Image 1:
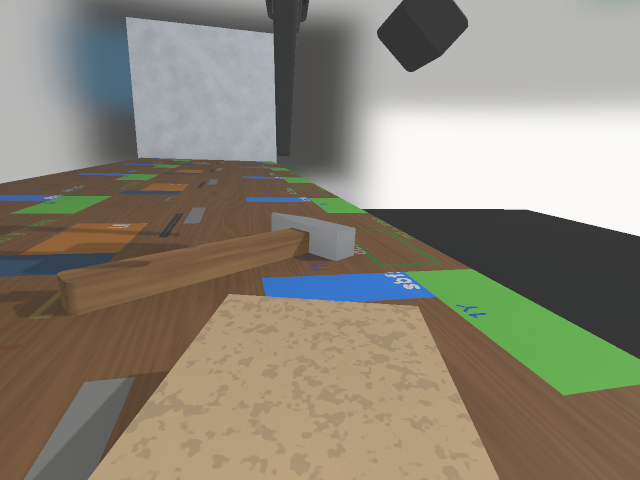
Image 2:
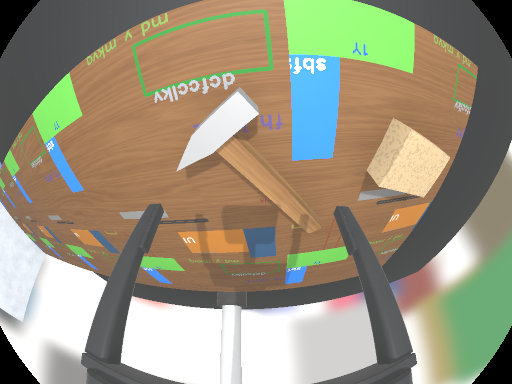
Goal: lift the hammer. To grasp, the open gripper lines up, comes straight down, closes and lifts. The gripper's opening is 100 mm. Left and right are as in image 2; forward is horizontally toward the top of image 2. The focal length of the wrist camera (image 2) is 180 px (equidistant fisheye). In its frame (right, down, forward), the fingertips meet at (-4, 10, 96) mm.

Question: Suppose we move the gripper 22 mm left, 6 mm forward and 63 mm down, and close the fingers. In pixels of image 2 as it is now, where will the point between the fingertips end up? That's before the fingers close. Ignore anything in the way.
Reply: (222, 146)

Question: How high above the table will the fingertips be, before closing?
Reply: 8 mm

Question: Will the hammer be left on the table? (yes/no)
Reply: no

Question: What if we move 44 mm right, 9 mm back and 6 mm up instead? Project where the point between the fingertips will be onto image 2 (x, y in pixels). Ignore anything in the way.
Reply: (325, 226)

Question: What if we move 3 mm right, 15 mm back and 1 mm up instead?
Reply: (253, 228)

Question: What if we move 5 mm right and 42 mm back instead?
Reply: (257, 248)

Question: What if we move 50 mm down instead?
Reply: (249, 160)

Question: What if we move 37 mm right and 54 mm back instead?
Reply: (298, 255)

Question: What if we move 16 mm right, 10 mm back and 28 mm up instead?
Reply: (282, 265)

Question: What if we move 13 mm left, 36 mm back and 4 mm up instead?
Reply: (231, 250)
